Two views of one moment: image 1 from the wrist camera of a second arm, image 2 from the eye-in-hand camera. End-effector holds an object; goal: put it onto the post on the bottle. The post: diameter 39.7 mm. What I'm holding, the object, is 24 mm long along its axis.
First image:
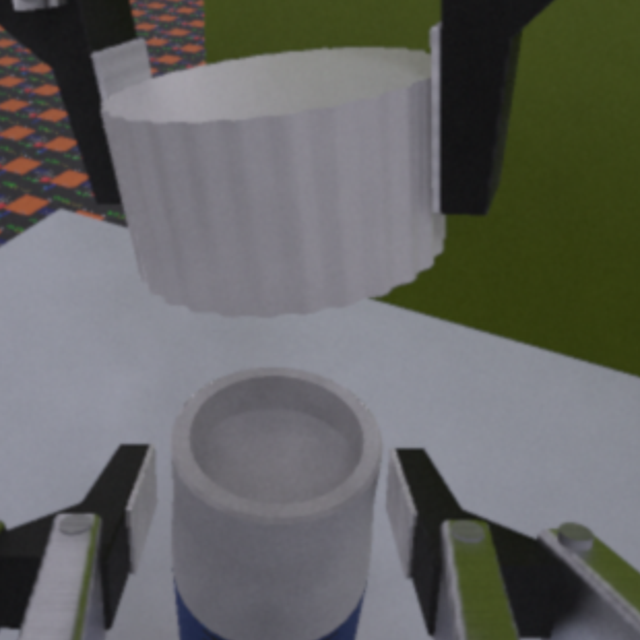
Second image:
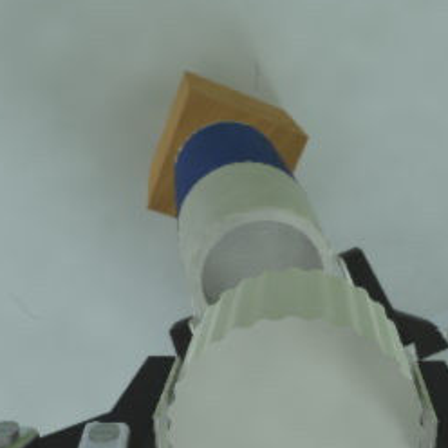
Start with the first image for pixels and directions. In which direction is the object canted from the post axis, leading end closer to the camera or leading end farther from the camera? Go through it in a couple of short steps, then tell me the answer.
If it were straight, the object would be seen about 59° from end-on
It's seen about 68° from end-on
Its back end leans 68 - 59 = 9° farther from the camera, so its leading end points closer to the camera
Answer: Closer
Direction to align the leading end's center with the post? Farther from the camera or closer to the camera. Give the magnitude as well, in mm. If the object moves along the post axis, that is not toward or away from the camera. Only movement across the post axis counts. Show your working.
The first image: leading end at (289, 245), post at (276, 433)
The second image: leading end at (296, 368), post at (263, 278)
Let g be the gap along the axis, d the offset away from the first image's camera, and s the offset to the right in the first image
s ≈ 0.4 mm
In the first image it looks 27.7 mm out along the axis: 0.69 g + 0.72 d = 27.7
In the second image it looks 19.9 mm out along the axis: 0.44 g - 0.9 d - 0.05 s = 19.9
Solving: g = 41.9 mm, d = -1.7 mm
Answer: Farther, 1.7 mm
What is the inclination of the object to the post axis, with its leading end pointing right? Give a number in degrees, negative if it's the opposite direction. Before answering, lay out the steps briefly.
Leading end at (289, 245)
20 mm back along its center line: (273, 107)
If it were straight, that would be at (296, 112)
The difference has a component of 23.4 px left
At about 7.55 px/mm, that's 23.4 / 7.55 = 3.1 mm
Its back end leans asin(3.1 / 20) = 9° that way, so its leading end points right
Answer: 9
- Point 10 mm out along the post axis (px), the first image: (278, 394)
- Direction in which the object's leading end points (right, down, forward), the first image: [0.12, 0.87, 0.49]
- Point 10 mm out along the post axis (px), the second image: (268, 295)
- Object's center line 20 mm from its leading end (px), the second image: (295, 422)
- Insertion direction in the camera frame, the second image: [-0.18, -0.38, 0.91]
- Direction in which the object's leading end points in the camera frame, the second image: [0.01, -0.31, 0.95]
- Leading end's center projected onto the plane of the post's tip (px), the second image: (266, 282)
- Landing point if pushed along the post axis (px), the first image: (278, 440)
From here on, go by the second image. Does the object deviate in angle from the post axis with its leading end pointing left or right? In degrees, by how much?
Right, 9 degrees
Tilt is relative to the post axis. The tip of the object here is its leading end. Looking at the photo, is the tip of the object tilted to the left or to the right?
To the right.
